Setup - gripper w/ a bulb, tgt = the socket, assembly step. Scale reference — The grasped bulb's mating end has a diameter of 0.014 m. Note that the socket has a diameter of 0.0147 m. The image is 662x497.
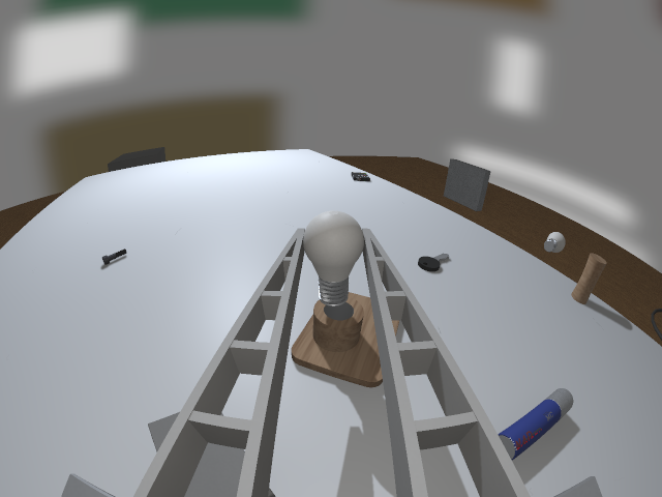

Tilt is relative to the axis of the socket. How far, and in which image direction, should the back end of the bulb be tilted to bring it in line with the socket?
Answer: 4° to the right
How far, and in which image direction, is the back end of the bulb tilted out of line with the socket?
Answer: 4° to the left
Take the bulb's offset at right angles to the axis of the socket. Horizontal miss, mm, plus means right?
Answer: -3.1 mm
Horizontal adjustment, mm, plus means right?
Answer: 3.1 mm
